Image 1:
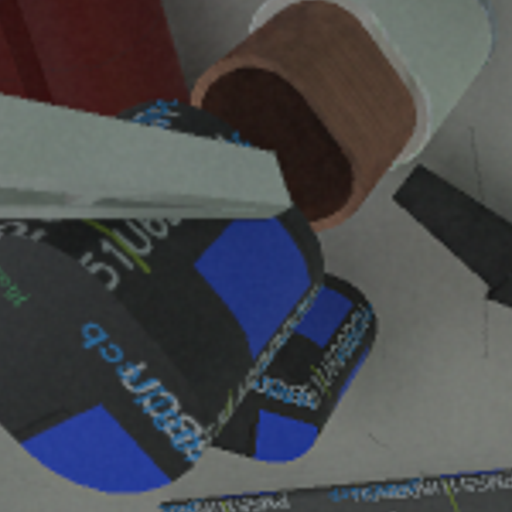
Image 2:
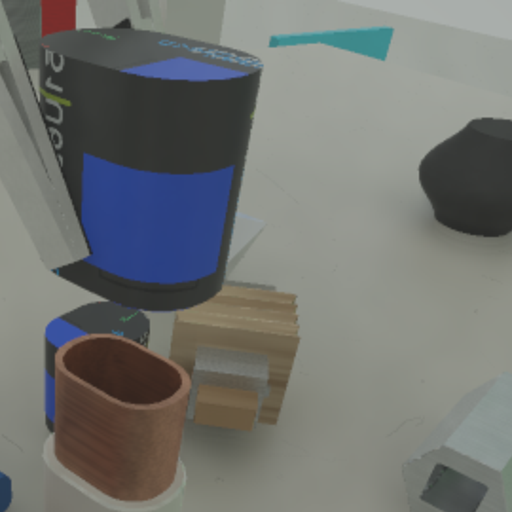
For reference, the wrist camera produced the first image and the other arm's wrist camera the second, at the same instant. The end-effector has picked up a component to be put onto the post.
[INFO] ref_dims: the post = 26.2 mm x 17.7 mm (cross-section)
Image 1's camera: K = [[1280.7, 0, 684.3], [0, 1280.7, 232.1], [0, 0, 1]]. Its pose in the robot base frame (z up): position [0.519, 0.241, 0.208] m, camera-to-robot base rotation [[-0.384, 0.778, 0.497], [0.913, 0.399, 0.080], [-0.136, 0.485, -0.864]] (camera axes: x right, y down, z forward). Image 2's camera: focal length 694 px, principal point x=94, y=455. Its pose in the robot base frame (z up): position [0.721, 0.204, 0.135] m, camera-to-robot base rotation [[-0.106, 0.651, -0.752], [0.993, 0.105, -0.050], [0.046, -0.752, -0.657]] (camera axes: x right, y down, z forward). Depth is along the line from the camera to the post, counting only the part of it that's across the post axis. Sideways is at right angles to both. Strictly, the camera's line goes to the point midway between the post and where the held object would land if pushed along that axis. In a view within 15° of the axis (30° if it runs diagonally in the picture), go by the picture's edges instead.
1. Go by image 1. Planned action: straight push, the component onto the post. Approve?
Yes. It's lined up and straight, so slide it straight on.
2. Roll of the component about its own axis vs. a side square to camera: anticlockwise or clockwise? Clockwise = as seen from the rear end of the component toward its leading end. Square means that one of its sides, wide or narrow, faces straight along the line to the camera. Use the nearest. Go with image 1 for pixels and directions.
clockwise
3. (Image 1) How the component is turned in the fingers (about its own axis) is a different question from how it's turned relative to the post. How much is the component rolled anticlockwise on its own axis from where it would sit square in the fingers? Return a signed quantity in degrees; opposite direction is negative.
0
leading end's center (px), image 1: x=208, y=219
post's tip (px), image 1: x=278, y=147
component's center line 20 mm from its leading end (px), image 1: x=121, y=309
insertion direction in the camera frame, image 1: [0.14, -0.49, 0.86]
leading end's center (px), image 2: x=130, y=266
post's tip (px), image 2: x=121, y=369
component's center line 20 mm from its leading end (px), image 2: x=141, y=138
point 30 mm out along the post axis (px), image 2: x=135, y=206
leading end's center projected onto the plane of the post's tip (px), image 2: x=121, y=369
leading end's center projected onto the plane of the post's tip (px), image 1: x=278, y=147
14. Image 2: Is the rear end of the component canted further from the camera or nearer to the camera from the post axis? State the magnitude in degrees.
0°
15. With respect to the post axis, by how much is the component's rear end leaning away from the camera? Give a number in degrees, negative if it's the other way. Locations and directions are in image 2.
0
